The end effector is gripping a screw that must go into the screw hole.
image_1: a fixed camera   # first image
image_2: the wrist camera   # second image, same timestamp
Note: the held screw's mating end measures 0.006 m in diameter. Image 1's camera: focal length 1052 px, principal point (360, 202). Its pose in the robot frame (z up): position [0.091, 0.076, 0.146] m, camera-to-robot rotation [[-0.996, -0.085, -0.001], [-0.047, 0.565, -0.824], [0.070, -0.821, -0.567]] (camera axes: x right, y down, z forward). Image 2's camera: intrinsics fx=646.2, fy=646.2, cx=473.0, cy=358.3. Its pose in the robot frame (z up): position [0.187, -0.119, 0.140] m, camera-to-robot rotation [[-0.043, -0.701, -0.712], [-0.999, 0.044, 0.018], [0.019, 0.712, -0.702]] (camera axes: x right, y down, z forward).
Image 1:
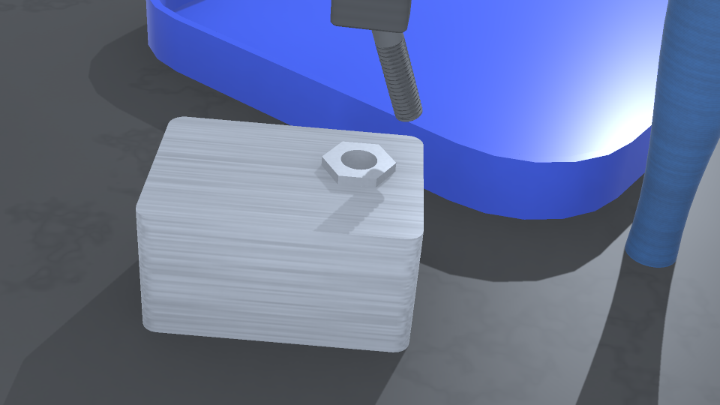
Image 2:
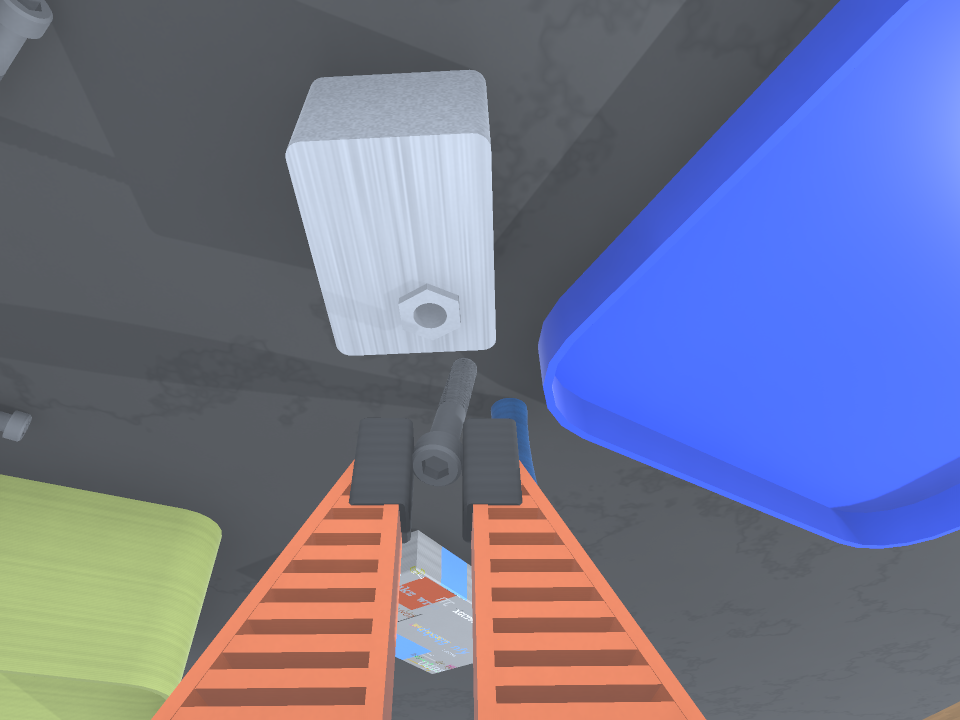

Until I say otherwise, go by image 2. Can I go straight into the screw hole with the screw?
Not yet. Tilt the screw's back end 9 degrees right and 17 degrees away from the camera, pivoting on its tip. Move the screw 0.79 cm left and 0.89 cm toward the camera. Then slide it straight in.
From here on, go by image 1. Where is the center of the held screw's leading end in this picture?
(409, 113)
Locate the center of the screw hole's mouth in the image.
(359, 159)
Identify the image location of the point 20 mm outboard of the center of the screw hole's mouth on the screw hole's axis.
(366, 73)
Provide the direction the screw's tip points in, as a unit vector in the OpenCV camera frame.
[0.24, 0.72, 0.65]
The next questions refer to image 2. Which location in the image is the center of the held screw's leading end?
(464, 368)
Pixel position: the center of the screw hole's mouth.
(430, 315)
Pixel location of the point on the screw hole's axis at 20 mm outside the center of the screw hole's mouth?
(427, 381)
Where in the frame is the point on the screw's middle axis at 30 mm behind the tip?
(441, 446)
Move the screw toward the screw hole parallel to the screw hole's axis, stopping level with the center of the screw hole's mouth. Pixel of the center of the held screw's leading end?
(464, 344)
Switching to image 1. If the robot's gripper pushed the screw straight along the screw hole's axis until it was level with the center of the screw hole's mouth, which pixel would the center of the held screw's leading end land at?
(405, 145)
